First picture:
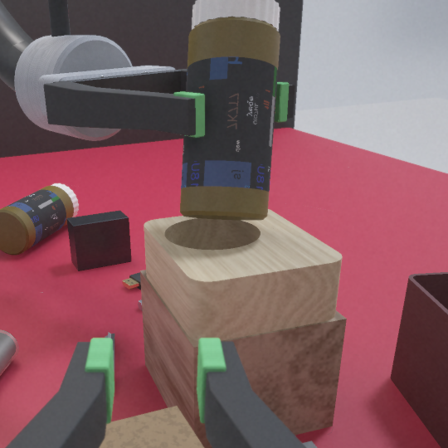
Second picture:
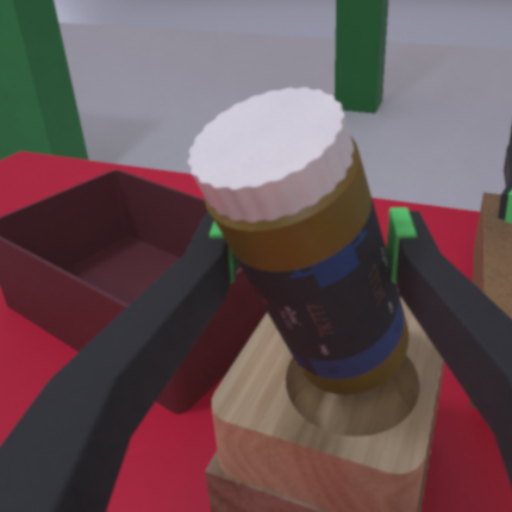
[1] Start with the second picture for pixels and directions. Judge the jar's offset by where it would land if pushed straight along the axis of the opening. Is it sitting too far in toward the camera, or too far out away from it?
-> Too far out away from it

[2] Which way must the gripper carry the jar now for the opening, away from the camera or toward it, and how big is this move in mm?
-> Toward the camera, 9.0 mm.

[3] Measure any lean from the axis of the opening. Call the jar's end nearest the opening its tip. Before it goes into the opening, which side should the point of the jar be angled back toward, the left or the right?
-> It should be angled back toward the left.

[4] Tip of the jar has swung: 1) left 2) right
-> 2

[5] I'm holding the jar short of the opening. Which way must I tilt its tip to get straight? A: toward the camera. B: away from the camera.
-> A

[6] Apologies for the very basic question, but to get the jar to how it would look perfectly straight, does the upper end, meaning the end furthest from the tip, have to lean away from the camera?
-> Yes

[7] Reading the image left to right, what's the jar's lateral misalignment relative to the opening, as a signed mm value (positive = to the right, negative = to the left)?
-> -0.8 mm

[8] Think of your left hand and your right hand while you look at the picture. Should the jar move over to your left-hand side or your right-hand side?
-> It should move over to the right-hand side.

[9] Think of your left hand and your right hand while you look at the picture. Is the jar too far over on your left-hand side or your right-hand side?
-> It's too far over on the left-hand side.
